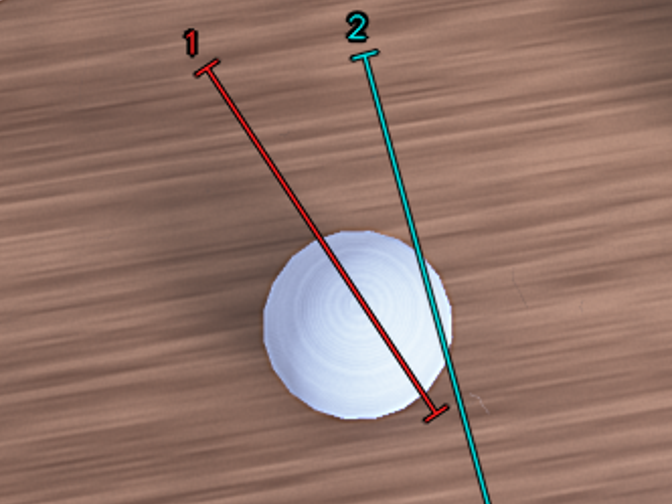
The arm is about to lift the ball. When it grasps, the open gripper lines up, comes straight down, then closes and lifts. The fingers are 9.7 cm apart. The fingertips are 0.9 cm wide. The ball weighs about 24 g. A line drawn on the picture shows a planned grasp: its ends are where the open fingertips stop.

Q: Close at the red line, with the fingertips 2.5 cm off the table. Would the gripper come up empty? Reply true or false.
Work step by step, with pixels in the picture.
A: Open fingertips: [206, 67] and [436, 413]
Way in: clear.
The fingers overlap it by 1.7 cm from their tips.
Width at the pads: 4.0 cm
Once gripped, the pads press on it about 10° from head-on.
Weight: about 24 g
Center of mass: [357, 325], 0.3 cm horizontally from the middle of where it's gripped
The pads can hold that.
Answer: false
